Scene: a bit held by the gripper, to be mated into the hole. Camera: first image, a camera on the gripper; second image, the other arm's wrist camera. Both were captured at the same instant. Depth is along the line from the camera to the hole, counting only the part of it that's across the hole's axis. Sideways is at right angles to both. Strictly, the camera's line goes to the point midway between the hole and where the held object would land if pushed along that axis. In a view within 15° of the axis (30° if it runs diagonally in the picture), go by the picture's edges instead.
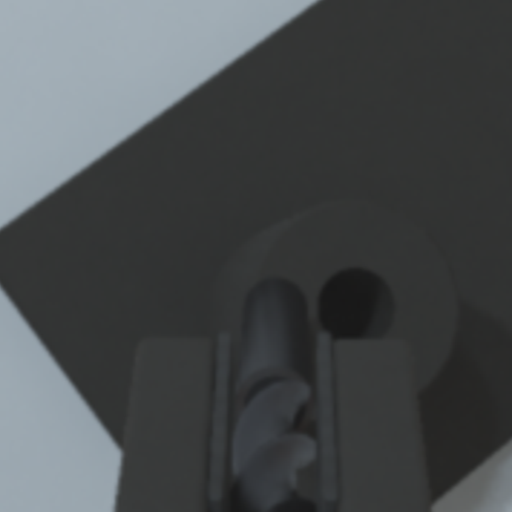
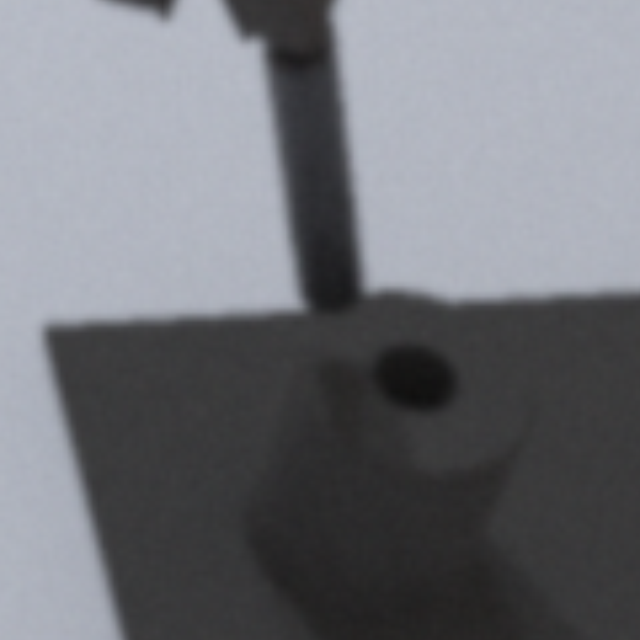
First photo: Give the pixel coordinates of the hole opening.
(356, 307)
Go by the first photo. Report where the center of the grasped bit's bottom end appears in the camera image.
(275, 307)
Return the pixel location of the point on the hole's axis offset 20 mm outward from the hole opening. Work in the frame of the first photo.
(417, 292)
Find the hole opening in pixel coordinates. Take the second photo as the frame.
(415, 378)
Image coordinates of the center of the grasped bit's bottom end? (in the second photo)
(331, 289)
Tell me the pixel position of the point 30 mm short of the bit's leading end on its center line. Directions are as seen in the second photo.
(302, 69)
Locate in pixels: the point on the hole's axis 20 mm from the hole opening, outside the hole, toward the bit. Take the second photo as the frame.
(481, 211)
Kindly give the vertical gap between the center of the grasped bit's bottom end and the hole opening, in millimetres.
6 mm
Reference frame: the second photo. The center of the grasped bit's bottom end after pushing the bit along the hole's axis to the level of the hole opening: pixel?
(315, 336)
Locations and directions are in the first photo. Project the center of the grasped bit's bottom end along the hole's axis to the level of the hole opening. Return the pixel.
(261, 311)
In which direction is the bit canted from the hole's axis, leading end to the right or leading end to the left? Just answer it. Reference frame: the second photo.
right
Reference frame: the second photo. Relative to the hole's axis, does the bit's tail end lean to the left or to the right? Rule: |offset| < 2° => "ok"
left
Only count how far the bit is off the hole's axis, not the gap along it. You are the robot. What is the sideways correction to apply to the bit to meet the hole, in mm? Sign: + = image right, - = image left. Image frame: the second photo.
+9 mm
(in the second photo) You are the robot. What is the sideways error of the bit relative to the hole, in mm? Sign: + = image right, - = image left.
-9 mm
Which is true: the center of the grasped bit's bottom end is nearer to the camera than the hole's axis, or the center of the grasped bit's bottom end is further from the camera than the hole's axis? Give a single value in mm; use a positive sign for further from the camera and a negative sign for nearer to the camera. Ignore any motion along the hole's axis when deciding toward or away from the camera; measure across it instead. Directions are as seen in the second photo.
1
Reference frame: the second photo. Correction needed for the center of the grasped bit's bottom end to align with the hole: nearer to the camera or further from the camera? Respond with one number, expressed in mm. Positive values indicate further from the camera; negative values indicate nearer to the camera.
-1
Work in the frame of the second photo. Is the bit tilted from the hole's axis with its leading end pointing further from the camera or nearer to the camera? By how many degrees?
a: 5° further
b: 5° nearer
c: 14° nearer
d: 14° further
d
